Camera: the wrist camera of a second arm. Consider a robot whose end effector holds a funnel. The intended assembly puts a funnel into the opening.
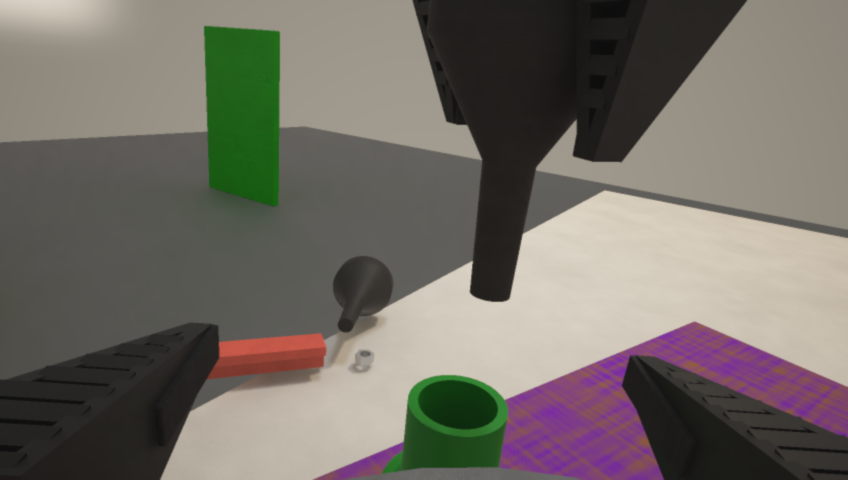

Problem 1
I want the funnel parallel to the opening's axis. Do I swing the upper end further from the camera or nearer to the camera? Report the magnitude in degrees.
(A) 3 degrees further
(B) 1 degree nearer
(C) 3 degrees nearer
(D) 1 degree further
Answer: C
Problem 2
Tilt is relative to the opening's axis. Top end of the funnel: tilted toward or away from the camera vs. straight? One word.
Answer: away
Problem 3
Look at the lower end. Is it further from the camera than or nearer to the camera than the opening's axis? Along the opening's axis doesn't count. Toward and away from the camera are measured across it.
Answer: further
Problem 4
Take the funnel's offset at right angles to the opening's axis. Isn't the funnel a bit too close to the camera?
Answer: No
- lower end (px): [489, 294]
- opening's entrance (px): [457, 403]
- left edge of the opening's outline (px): [418, 396]
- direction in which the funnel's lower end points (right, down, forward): [-0.11, 0.96, 0.27]
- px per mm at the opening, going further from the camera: 2.5
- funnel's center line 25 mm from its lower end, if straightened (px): [505, 184]
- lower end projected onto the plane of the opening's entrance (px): [474, 397]
